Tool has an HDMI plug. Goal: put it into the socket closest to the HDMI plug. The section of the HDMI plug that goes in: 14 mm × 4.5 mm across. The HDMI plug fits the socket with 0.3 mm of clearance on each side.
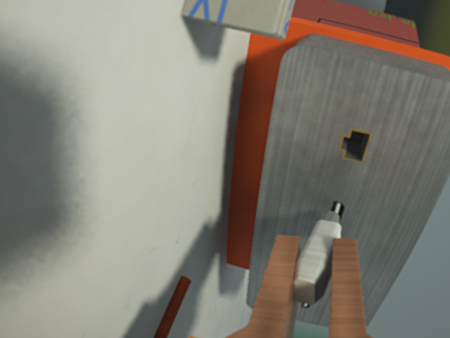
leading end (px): (333, 224)
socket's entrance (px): (335, 214)
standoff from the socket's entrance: 5.3 mm
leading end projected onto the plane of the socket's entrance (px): (334, 216)
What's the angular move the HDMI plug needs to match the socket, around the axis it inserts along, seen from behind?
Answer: 12 degrees clockwise
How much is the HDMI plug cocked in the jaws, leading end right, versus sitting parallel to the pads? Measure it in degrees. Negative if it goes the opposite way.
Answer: 12
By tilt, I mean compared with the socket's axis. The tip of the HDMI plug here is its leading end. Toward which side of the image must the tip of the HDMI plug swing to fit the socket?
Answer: Left
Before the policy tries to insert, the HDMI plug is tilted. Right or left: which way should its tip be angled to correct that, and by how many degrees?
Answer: Left, 9 degrees
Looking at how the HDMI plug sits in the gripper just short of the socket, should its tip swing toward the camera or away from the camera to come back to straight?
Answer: Its tip should swing 5° toward the camera.
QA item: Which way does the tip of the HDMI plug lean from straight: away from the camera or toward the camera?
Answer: The tip leans 5° away from the camera.
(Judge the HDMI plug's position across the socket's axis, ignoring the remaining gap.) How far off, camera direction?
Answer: 1.2 mm too far from the camera.
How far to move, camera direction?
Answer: 1.2 mm toward the camera.
